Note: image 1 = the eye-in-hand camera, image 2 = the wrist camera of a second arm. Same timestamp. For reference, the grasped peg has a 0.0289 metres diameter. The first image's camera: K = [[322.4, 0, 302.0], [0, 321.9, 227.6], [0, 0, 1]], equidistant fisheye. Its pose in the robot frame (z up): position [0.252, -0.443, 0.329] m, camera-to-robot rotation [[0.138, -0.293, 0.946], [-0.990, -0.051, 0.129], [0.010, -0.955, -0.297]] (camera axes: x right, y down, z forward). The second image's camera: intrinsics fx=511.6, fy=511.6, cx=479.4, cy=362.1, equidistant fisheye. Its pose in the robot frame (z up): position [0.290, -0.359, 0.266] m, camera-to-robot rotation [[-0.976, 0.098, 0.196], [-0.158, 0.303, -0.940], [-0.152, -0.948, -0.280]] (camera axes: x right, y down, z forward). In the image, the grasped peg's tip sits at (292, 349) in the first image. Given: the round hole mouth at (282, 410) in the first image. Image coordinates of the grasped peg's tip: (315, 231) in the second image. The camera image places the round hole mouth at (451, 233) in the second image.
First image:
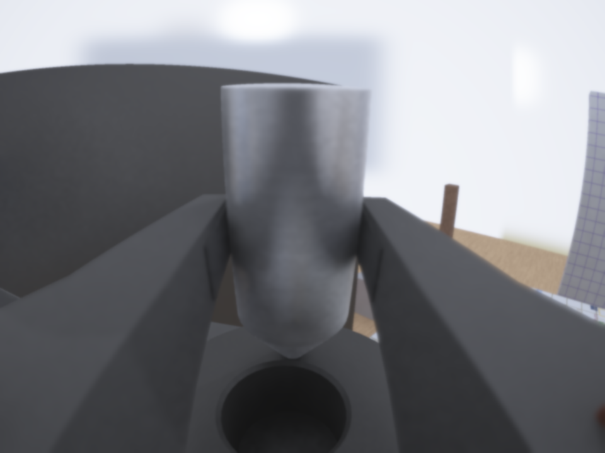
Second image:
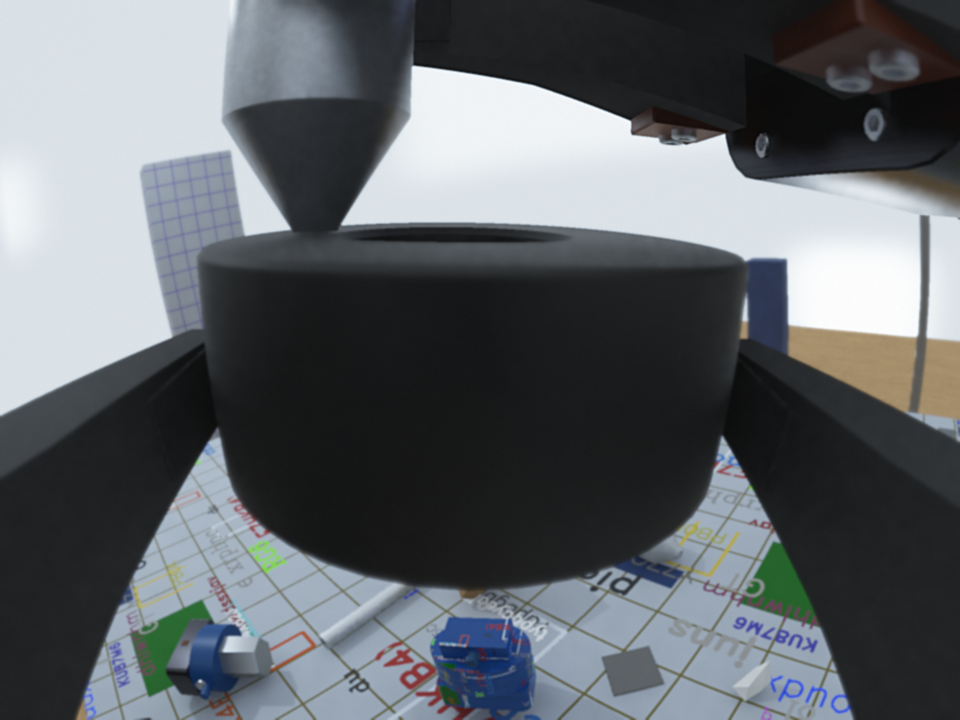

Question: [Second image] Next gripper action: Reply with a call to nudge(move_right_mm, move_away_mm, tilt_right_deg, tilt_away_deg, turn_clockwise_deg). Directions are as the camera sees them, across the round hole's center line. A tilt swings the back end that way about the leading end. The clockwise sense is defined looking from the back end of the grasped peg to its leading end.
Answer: nudge(20.0, -6.4, 0, -2, 0)
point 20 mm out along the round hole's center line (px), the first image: (277, 363)
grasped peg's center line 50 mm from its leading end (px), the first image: (294, 187)
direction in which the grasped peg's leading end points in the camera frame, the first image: [-0.02, 0.89, 0.45]
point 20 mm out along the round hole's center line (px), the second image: (454, 94)
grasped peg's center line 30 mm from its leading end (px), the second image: (319, 42)
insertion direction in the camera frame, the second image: [-0.02, 0.95, 0.31]
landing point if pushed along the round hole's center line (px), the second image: (315, 233)
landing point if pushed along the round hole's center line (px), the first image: (292, 350)
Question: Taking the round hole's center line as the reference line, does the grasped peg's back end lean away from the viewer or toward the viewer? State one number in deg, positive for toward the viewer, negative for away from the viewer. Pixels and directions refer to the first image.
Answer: 0
